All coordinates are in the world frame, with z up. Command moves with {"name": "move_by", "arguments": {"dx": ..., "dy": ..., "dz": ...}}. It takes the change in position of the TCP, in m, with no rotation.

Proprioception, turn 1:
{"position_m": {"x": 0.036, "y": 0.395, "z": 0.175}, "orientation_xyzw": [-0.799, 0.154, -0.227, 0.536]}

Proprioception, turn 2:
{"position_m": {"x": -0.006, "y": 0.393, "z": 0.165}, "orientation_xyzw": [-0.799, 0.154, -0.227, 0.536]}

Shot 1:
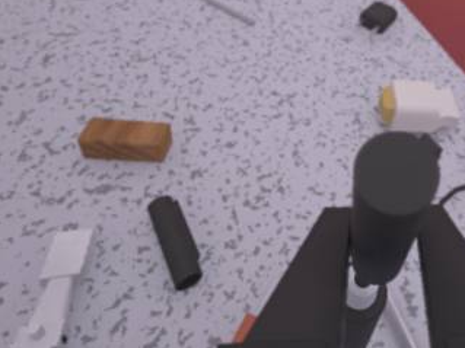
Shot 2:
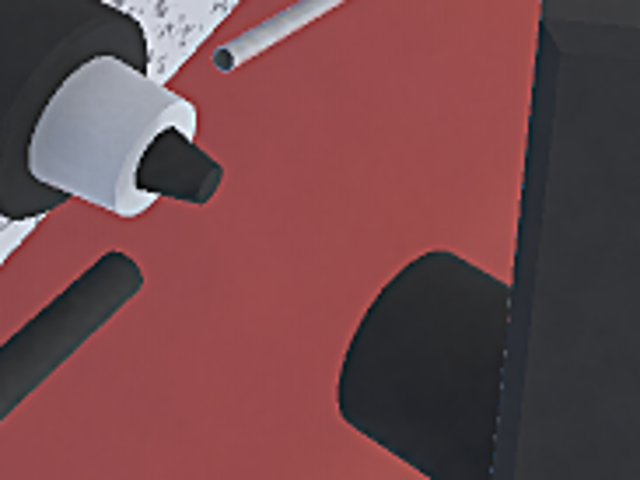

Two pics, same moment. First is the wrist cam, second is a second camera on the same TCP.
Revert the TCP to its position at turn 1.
{"name": "move_by", "arguments": {"dx": 0.042, "dy": 0.002, "dz": 0.010}}
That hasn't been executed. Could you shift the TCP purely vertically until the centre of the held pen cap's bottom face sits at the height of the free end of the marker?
{"name": "move_by", "arguments": {"dx": 0.000, "dy": 0.000, "dz": -0.021}}
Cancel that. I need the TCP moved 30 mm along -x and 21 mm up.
{"name": "move_by", "arguments": {"dx": -0.030, "dy": 0.000, "dz": 0.021}}
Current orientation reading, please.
[-0.799, 0.154, -0.227, 0.536]
